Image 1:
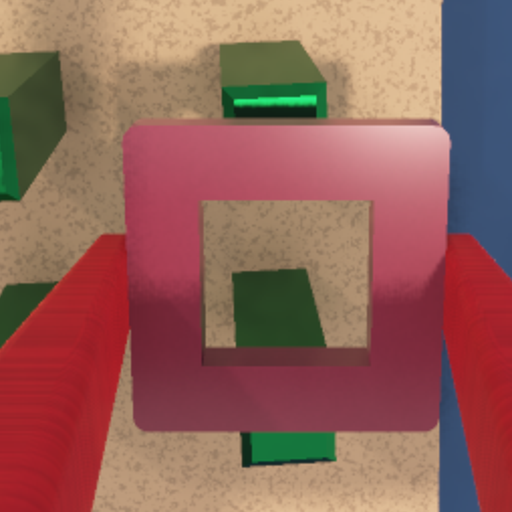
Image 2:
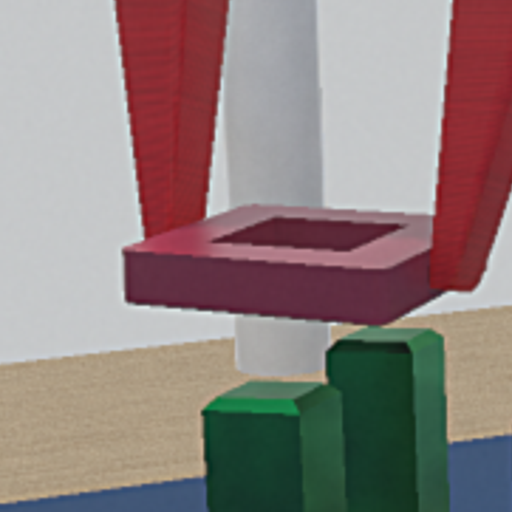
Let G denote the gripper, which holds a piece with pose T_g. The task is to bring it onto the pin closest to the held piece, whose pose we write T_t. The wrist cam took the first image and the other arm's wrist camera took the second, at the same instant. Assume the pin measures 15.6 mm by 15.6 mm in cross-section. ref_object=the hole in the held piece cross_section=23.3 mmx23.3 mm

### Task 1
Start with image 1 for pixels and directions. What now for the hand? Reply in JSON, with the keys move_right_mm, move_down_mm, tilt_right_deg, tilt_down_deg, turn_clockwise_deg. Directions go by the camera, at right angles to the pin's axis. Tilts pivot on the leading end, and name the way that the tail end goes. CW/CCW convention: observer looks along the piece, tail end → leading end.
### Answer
{"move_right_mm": -0.6, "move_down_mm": -16.2, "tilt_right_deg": 4, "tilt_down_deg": 3, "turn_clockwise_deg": -2}
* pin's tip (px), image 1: [276, 138]
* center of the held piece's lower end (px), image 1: [286, 269]
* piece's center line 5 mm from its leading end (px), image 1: [286, 278]
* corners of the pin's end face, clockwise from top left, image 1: [233, 99], [316, 95], [318, 177], [237, 181]
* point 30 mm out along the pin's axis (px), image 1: [289, 185]
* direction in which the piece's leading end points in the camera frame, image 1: [0.00, -0.27, 0.96]
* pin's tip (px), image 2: [271, 389]
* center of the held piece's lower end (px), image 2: [310, 286]
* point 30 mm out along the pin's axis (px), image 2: [260, 185]
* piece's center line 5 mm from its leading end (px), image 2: [309, 254]
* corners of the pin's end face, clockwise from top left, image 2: [216, 396], [251, 380], [325, 382], [292, 399]
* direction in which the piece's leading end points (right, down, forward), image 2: [0.03, 0.96, 0.28]
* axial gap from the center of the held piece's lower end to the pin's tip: 13 mm
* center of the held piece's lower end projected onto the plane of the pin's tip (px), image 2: [314, 368]
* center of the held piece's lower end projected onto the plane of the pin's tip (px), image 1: [281, 244]
